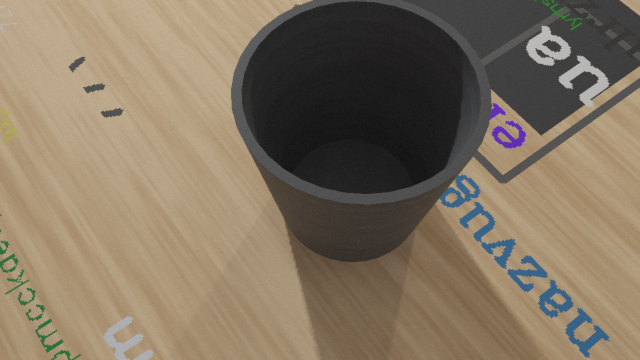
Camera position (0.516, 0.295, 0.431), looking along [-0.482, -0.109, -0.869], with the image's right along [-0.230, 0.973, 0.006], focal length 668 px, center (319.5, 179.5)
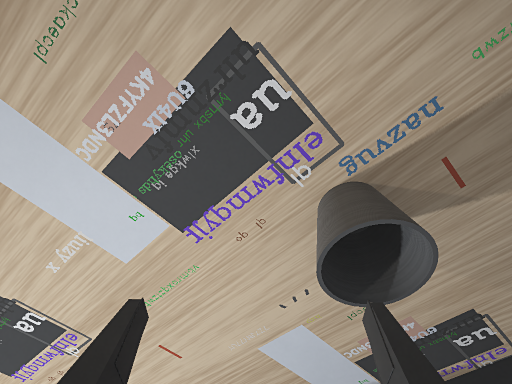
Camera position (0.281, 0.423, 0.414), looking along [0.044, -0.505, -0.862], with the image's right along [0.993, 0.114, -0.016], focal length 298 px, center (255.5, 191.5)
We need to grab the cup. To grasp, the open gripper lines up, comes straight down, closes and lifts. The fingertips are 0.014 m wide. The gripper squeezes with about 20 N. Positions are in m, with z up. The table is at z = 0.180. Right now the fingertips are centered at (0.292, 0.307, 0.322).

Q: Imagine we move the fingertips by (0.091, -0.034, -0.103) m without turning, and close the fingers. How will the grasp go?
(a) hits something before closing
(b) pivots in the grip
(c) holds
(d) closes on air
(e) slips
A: c

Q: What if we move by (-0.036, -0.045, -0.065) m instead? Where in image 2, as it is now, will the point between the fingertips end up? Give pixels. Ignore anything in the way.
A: (199, 269)

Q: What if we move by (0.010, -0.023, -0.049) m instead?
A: (267, 270)

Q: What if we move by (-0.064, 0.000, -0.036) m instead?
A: (142, 244)

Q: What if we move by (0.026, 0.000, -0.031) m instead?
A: (302, 266)

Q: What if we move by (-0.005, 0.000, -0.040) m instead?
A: (247, 249)

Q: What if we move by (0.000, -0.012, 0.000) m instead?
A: (252, 325)

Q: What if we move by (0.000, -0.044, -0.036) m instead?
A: (248, 306)

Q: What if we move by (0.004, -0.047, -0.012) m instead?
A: (252, 345)
